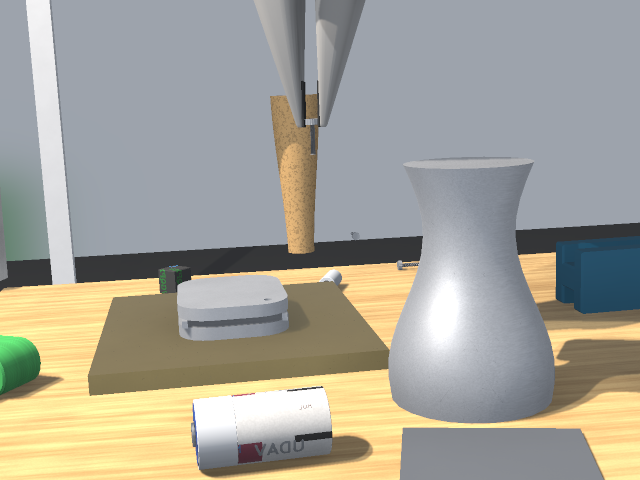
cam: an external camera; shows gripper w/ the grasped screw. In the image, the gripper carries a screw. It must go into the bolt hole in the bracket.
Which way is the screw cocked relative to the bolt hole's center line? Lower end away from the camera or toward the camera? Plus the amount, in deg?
Can't tell exactly from this view: probably between 12 degrees toward and 19 degrees away. A closer look or another angle would help.

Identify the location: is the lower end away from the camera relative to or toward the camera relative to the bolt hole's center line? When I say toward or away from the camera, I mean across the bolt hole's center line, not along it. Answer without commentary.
toward

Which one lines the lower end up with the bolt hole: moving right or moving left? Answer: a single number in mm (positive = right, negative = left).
-27.3

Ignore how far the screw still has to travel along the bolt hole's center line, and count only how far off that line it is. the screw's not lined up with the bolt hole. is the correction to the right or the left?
to the left

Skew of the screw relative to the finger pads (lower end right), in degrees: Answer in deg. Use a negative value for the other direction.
0
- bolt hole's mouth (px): (268, 299)
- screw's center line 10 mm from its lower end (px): (312, 134)
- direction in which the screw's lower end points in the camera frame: [0.04, 0.98, 0.17]

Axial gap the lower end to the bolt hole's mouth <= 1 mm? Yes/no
no
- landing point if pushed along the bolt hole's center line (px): (319, 305)
